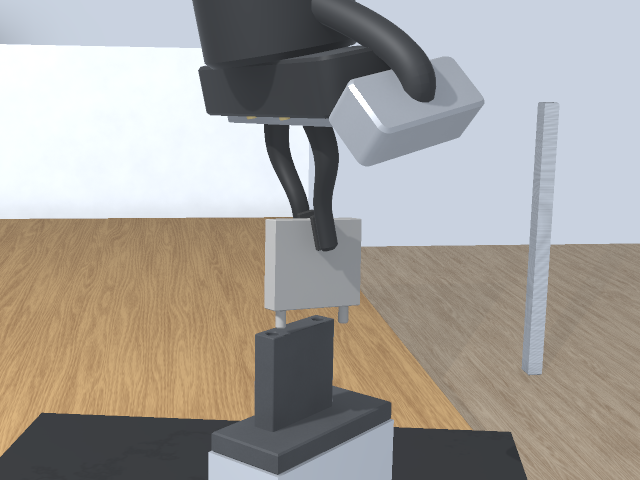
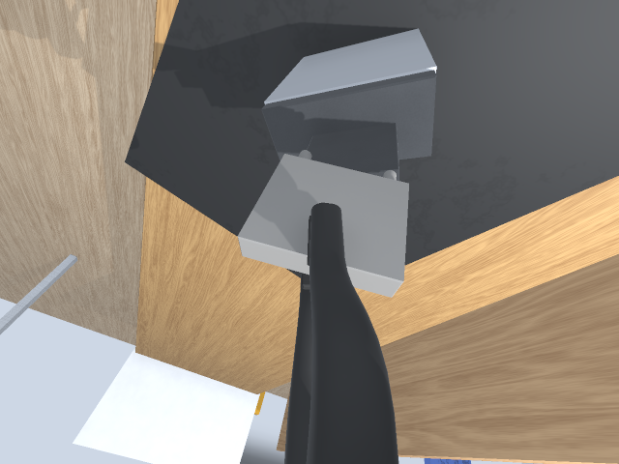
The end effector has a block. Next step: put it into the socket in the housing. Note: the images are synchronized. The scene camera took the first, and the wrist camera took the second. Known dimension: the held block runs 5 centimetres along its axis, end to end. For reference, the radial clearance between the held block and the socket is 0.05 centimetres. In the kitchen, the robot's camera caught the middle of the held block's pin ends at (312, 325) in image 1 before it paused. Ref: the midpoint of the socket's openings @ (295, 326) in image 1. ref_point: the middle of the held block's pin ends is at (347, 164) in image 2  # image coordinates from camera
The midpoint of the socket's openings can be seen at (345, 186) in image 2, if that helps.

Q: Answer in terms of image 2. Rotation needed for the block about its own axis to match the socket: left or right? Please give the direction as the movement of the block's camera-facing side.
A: left
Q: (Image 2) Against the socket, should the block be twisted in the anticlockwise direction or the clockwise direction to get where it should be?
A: anticlockwise
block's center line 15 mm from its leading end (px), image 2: (340, 188)
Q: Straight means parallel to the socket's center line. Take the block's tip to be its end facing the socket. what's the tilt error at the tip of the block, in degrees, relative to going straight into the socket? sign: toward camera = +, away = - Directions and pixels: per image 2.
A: +5°
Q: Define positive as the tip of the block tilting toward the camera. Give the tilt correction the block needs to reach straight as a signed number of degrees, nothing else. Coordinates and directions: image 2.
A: -5
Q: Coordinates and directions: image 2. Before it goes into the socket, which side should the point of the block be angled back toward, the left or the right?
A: It should be angled back toward the left.
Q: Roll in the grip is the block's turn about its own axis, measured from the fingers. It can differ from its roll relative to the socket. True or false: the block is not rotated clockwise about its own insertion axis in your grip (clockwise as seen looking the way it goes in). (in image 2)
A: True
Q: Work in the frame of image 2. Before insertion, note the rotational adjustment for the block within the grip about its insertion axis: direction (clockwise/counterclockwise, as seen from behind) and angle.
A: Clockwise, 3°
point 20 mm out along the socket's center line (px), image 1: (296, 285)
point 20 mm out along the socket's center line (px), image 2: (339, 216)
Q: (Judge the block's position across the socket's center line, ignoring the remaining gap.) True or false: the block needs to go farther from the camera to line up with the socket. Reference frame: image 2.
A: True
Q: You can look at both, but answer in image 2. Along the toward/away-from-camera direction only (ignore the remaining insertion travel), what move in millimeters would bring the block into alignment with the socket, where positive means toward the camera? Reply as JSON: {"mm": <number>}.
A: {"mm": -13.4}
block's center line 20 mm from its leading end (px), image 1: (313, 283)
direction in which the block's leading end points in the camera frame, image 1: [-0.02, 1.00, 0.08]
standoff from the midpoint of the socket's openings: 3.6 mm
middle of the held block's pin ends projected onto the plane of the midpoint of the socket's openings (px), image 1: (312, 332)
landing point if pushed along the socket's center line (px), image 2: (348, 159)
